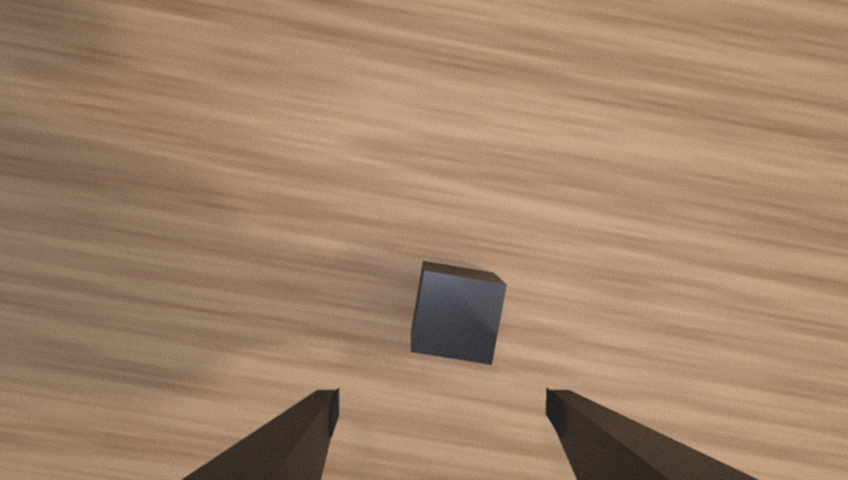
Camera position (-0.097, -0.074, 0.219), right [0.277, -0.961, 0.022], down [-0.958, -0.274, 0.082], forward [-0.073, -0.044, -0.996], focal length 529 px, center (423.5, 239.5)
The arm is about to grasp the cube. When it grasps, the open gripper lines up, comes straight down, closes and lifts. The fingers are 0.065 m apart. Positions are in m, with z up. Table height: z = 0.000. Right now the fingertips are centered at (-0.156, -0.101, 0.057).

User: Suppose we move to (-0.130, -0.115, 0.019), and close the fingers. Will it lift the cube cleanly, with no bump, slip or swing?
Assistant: Yes.
